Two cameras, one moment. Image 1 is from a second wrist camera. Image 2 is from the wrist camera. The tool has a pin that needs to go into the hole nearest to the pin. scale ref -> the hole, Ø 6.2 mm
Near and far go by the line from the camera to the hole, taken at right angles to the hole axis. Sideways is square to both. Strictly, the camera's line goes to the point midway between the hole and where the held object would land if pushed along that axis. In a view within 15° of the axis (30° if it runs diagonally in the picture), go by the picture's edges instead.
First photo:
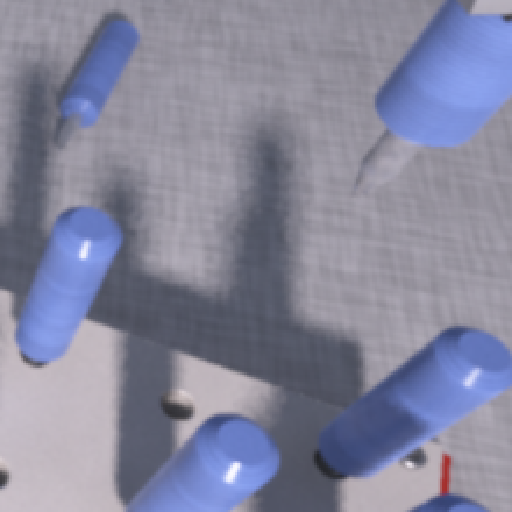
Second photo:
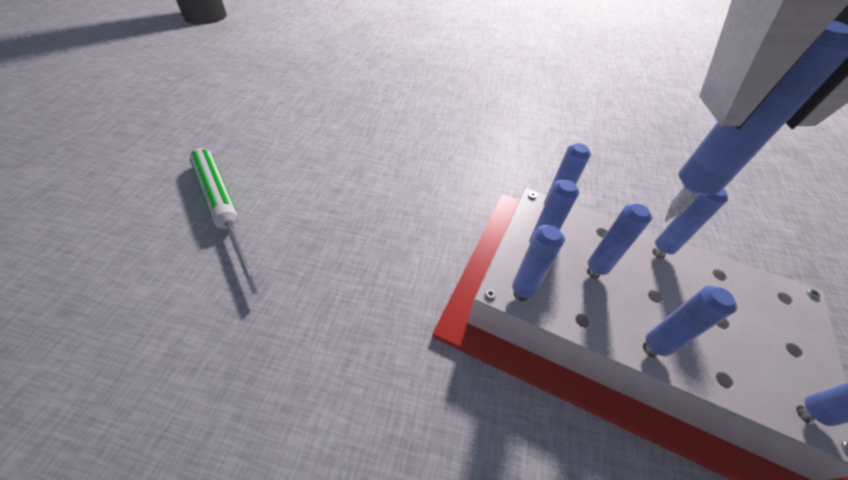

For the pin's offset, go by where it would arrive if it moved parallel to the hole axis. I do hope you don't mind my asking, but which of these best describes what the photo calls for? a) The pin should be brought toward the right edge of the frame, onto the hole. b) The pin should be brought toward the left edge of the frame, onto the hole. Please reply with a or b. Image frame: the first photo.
b

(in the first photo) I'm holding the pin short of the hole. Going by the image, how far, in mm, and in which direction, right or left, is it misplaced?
1 mm, right

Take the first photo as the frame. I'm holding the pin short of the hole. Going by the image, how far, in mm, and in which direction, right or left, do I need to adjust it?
1 mm, left
